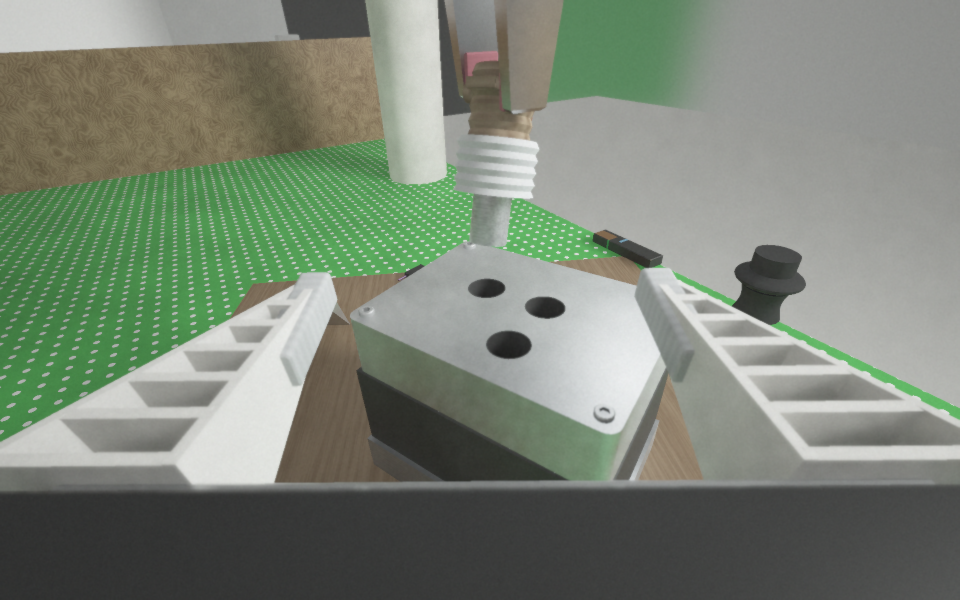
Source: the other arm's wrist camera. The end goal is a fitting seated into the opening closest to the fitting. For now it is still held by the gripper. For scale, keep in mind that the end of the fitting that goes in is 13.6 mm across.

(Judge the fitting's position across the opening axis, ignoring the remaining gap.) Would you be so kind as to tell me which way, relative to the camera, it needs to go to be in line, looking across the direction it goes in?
Away from the camera
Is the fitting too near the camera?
Yes
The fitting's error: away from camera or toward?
Toward the camera.
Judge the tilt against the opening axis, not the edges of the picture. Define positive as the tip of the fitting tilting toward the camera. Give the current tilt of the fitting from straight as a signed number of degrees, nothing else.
15
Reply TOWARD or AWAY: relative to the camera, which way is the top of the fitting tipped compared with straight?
AWAY
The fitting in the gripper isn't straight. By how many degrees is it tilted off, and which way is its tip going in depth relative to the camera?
15°, tip toward the camera
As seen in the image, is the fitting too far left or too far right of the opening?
Too far right
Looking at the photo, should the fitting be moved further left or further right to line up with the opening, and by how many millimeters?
Further left, 1 mm
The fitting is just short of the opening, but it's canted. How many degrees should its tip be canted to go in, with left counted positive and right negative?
-7°
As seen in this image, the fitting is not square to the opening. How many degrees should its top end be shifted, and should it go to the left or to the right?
7 degrees, to the left
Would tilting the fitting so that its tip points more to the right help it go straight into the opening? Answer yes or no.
yes
